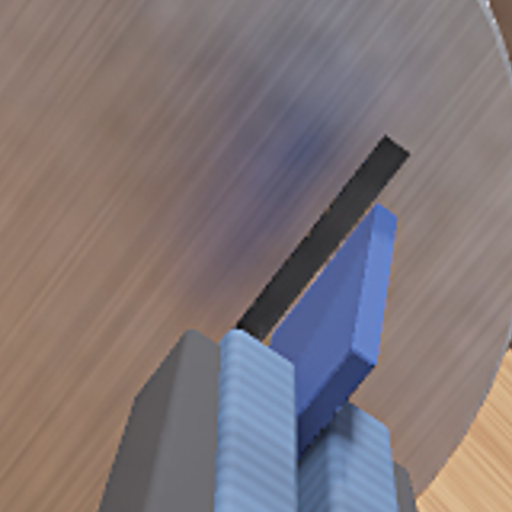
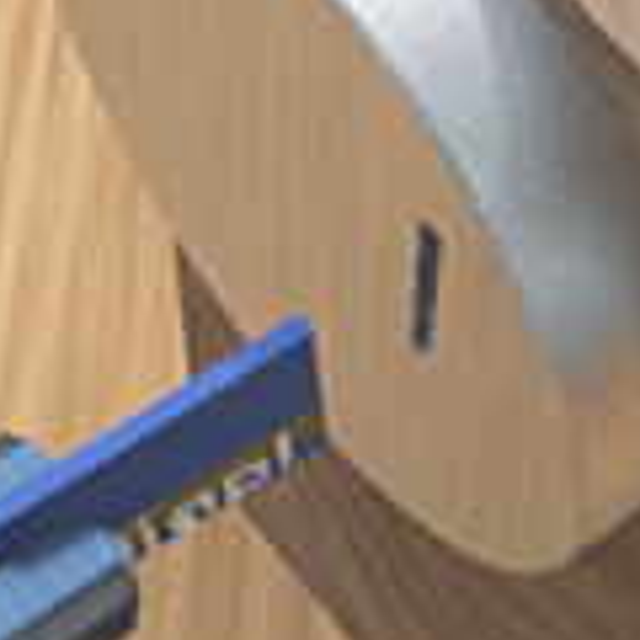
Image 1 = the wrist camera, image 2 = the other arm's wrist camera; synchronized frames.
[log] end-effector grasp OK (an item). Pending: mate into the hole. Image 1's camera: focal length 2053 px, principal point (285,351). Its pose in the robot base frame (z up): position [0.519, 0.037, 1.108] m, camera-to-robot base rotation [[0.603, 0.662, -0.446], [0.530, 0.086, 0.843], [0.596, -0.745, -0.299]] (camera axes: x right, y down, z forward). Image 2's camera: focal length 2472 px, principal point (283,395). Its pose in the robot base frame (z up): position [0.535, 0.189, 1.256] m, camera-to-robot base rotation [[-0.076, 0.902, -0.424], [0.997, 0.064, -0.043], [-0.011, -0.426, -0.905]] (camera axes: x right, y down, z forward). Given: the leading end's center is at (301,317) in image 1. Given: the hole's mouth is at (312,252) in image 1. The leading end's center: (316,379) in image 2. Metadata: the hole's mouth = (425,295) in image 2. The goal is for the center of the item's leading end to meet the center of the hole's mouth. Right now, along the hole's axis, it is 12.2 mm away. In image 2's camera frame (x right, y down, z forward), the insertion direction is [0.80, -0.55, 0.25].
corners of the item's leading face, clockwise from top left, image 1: (377,201), (397,216), (229,426), (209,413)
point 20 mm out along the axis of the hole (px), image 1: (315,334)
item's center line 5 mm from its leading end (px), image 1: (296,339)
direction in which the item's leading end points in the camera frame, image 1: [0.09, -0.37, 0.92]
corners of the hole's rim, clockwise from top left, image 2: (420,215), (442,239), (429,368), (410,346)
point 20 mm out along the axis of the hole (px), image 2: (244,419)
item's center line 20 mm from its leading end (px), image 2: (123,498)
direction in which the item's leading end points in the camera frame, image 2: [0.84, -0.52, 0.17]
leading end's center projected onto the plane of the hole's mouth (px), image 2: (424,305)
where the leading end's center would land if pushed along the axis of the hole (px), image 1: (300,268)
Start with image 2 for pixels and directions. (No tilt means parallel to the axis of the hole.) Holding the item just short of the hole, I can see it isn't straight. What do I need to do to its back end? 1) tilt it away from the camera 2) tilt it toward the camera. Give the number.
2
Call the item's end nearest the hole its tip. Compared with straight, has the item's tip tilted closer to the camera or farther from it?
Closer to the camera.
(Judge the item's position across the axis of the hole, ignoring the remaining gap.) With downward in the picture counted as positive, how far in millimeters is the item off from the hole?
+1 mm
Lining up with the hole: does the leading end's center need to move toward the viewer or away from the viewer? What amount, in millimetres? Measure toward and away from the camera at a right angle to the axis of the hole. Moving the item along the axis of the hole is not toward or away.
toward, 2 mm
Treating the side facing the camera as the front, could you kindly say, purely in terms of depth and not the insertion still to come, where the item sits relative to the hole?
Behind it
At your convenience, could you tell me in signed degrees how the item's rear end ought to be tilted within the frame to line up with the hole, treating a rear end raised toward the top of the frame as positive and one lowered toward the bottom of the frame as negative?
-3°
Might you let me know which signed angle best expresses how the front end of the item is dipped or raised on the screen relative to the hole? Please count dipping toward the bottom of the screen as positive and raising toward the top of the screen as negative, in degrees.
+3°
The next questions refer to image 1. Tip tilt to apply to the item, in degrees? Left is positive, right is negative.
+5°
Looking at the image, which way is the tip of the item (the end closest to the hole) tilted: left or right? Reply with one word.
right
